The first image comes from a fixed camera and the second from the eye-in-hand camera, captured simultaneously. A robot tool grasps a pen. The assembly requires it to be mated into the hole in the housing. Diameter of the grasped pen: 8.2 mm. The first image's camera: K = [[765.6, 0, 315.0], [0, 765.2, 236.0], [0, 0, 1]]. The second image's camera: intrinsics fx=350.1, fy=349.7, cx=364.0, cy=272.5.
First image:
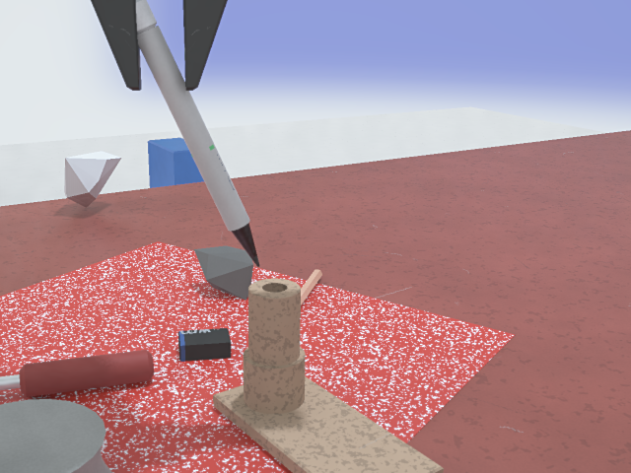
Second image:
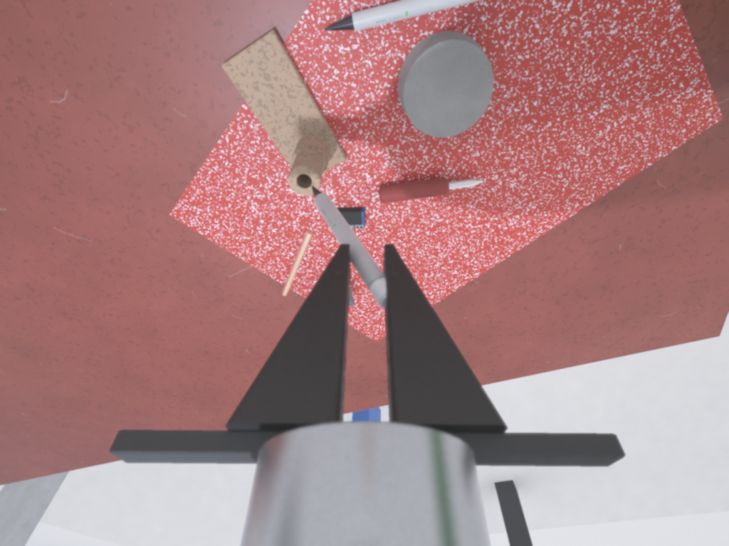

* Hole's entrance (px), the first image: (274, 287)
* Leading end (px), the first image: (258, 266)
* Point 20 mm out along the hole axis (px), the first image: (275, 232)
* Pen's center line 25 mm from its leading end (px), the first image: (228, 202)
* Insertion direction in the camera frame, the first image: [-0.02, 0.95, 0.30]
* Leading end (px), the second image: (312, 186)
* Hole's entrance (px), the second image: (304, 181)
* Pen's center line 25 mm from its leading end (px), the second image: (327, 208)
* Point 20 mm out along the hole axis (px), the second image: (299, 198)
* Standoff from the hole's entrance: 8.5 mm
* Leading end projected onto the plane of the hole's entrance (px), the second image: (314, 179)
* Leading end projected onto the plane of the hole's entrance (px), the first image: (258, 289)
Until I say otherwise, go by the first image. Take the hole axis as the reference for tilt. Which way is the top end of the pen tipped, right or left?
It's tipped left.
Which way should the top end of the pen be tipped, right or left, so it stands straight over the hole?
It should be tipped right.
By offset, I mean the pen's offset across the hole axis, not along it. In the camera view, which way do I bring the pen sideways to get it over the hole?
To the right
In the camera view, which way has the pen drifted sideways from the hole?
To the left
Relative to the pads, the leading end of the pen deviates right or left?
Right
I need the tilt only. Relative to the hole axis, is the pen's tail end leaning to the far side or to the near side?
Near side
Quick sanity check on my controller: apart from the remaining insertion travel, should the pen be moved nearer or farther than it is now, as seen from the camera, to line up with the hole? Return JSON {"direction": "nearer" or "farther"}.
{"direction": "farther"}
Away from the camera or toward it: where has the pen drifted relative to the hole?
Toward it
